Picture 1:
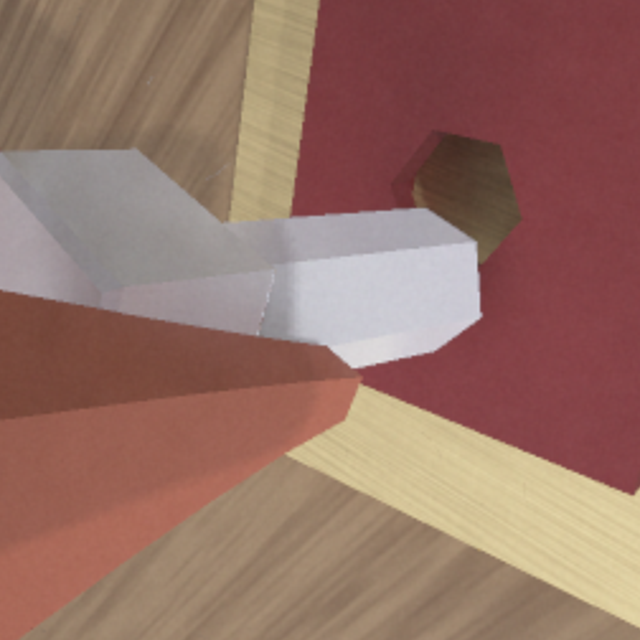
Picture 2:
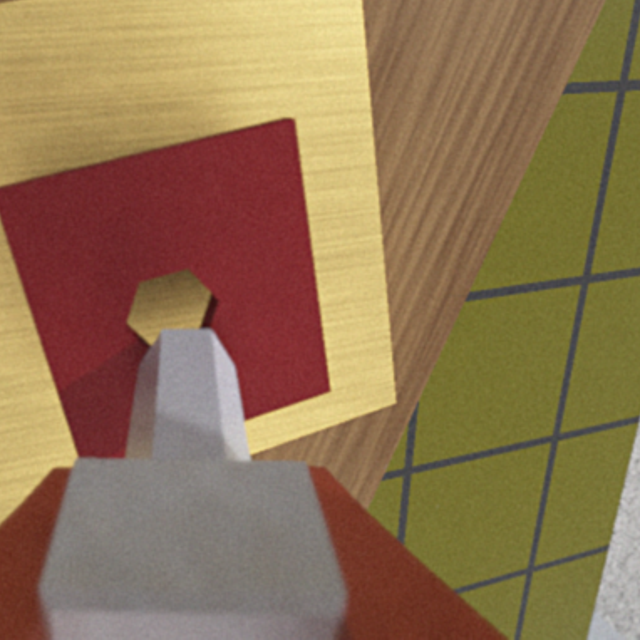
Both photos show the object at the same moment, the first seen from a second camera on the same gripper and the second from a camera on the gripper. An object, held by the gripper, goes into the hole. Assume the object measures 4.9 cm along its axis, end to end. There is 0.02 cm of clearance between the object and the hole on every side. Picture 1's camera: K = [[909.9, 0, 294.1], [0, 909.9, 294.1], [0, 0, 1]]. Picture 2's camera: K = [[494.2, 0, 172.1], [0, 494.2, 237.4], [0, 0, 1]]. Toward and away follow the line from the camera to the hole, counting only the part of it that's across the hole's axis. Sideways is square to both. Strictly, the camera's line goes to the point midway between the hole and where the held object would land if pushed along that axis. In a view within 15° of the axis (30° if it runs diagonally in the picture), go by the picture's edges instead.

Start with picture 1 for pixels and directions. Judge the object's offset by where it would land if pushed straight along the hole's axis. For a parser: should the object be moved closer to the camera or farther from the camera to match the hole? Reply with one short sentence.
It should be moved closer to the camera.
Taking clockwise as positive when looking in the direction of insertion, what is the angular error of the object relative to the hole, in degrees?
11.6°
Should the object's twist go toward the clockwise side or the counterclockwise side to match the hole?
counterclockwise
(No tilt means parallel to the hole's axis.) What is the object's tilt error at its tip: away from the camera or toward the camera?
The tip is off by 13.4° toward the camera.
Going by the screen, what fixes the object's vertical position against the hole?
Bring it higher
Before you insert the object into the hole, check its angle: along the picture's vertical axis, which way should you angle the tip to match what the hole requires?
Up
